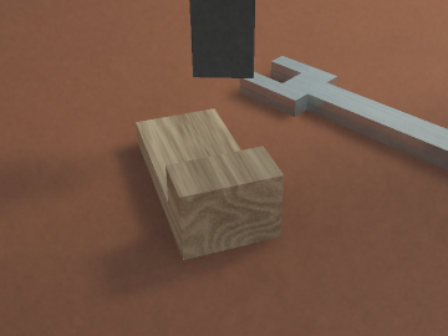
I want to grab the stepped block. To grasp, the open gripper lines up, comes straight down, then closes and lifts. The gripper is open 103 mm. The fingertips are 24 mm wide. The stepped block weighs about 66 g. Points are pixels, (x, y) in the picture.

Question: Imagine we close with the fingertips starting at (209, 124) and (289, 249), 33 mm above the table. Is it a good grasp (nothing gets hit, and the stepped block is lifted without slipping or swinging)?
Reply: Yes.
